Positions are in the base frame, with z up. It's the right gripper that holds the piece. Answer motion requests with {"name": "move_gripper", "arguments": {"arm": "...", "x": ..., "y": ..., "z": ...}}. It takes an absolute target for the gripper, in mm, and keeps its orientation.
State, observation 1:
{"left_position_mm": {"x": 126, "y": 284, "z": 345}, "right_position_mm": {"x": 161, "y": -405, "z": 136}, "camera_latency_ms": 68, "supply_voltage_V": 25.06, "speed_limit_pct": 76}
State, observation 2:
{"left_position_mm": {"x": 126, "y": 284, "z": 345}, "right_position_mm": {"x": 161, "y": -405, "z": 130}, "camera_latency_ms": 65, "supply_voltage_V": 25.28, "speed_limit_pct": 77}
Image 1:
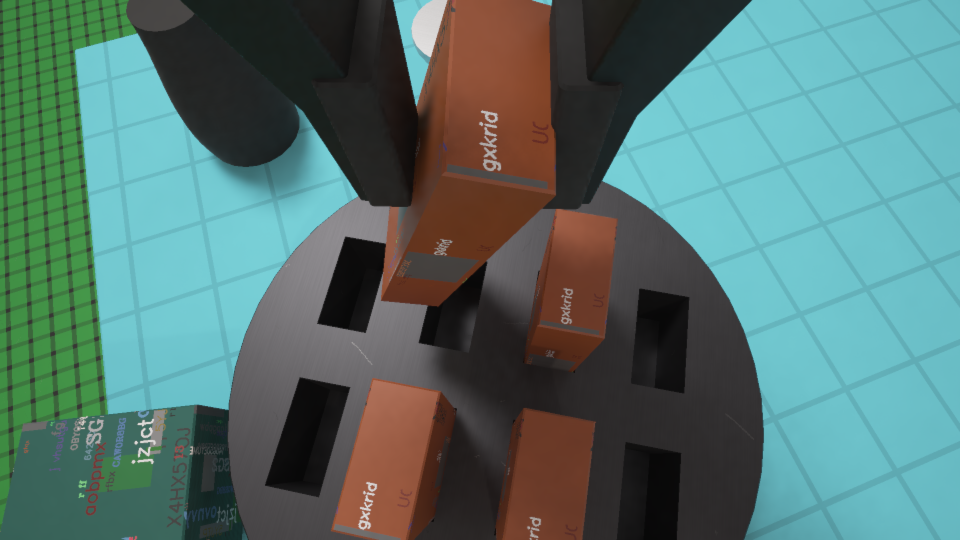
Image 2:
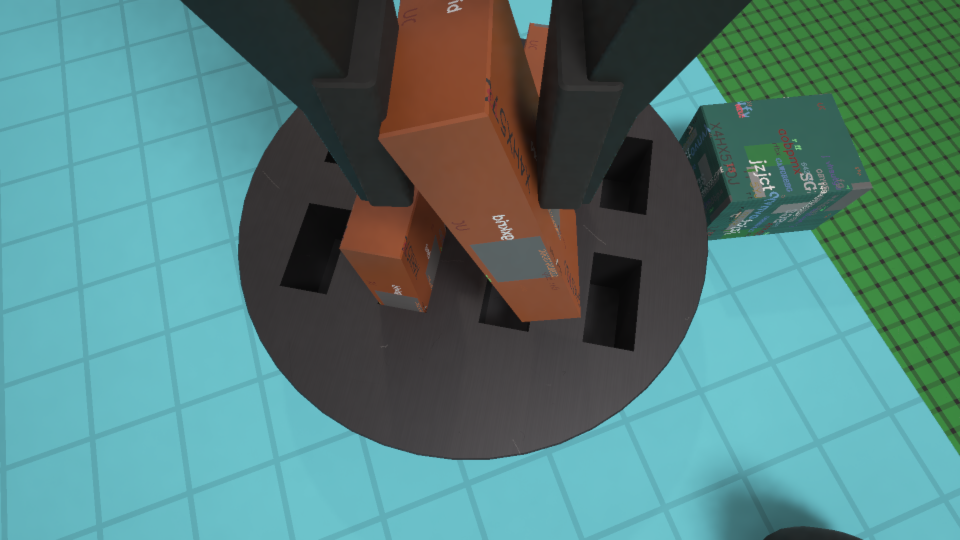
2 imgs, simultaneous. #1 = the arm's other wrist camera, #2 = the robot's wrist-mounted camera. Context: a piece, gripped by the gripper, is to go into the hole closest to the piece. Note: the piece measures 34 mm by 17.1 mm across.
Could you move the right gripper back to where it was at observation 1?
{"name": "move_gripper", "arguments": {"arm": "right", "x": 161, "y": -405, "z": 136}}
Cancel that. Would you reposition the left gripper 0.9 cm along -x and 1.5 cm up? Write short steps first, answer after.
Now at {"x": 126, "y": 284, "z": 345}
Move by {"x": -9, "y": 0, "z": 15}
x: 126 - 9 = 117
y: 284 + 0 = 284
z: 345 + 15 = 360
=> {"name": "move_gripper", "arguments": {"arm": "left", "x": 117, "y": 284, "z": 360}}
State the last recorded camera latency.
65 ms
